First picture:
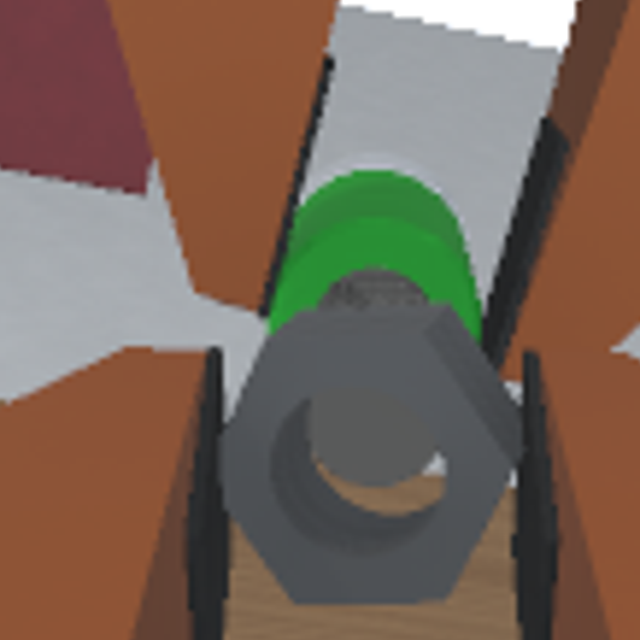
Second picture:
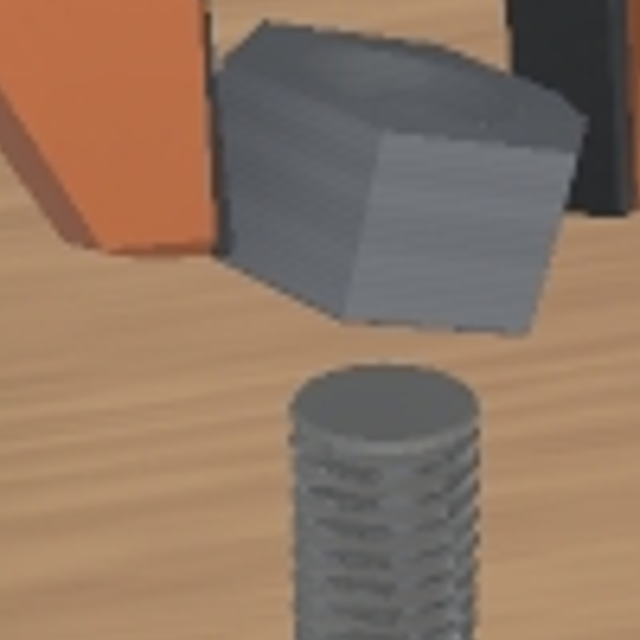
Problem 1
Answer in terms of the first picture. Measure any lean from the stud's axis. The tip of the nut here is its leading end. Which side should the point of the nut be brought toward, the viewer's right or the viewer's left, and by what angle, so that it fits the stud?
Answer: The viewer's left, 12.7°
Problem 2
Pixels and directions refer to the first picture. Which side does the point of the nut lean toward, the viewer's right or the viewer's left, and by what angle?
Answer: The viewer's right, 12.7°
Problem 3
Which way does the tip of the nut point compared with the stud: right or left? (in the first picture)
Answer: Right
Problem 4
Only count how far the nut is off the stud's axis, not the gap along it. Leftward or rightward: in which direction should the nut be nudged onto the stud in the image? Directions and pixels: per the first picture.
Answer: Leftward
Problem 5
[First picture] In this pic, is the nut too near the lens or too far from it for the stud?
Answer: Too near
